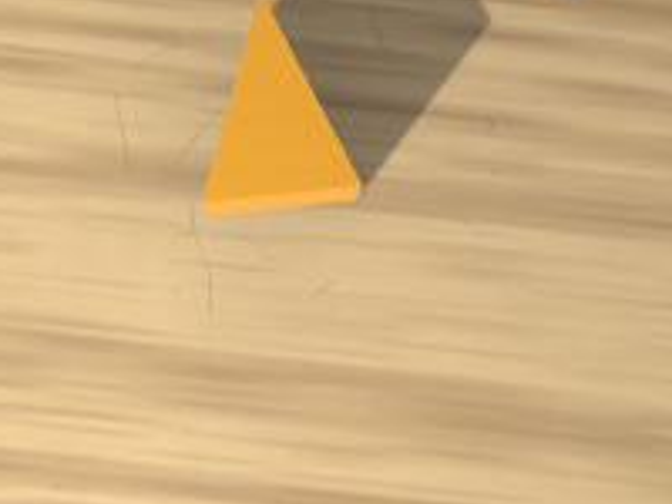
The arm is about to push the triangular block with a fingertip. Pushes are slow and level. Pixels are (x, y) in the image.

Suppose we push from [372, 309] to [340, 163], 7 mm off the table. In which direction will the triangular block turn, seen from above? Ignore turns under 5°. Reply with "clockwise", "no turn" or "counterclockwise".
counterclockwise
